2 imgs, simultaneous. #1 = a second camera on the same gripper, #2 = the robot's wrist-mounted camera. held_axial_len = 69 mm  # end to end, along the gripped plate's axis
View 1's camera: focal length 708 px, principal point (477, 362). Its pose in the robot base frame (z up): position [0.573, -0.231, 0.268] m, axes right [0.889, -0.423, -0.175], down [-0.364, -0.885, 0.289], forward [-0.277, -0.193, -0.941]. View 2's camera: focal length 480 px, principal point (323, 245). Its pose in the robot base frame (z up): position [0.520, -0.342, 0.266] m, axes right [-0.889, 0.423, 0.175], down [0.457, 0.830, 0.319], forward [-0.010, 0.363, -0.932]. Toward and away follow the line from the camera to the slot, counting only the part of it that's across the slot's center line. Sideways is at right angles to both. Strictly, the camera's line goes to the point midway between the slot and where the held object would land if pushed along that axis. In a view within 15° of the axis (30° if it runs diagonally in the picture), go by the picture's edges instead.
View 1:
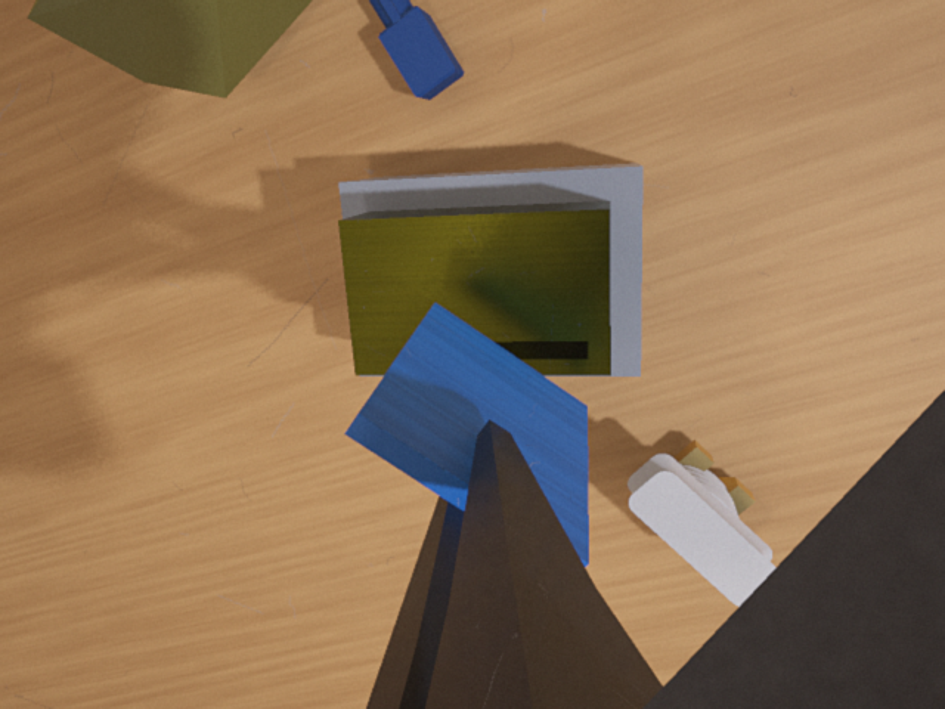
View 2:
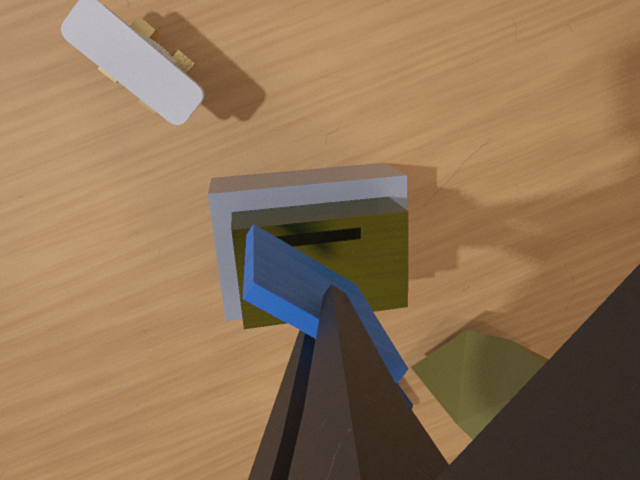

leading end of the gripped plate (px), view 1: (506, 361)
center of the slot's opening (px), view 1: (503, 350)
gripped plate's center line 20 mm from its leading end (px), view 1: (498, 391)
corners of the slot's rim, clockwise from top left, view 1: (421, 342), (588, 340), (588, 359), (422, 360)
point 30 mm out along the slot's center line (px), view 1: (486, 383)
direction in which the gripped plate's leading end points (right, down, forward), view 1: [0.14, -0.36, 0.92]
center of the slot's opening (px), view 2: (305, 239)
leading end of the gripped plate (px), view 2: (303, 260)
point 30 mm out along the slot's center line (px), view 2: (316, 263)
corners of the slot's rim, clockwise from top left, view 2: (247, 239), (360, 227), (361, 239), (249, 251)
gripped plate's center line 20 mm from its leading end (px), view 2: (309, 276)
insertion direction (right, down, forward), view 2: [-0.17, -0.32, 0.93]
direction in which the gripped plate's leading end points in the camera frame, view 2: [-0.14, -0.25, 0.96]
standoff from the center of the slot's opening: 19.3 mm
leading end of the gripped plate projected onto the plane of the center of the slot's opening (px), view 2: (297, 245)
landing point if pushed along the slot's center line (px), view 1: (515, 342)
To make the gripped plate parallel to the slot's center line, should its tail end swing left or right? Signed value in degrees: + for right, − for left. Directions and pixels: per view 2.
0
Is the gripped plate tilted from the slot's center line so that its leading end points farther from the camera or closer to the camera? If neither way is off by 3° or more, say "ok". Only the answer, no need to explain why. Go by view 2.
farther
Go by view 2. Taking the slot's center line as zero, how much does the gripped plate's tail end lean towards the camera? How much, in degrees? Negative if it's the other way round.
4
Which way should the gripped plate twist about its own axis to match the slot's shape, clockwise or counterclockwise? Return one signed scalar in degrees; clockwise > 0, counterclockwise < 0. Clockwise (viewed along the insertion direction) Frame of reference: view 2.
-37
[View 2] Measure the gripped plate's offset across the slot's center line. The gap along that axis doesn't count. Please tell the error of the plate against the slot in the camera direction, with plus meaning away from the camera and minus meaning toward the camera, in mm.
+1.1 mm
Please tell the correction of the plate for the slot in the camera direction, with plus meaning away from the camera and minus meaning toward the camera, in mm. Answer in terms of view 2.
-1.1 mm
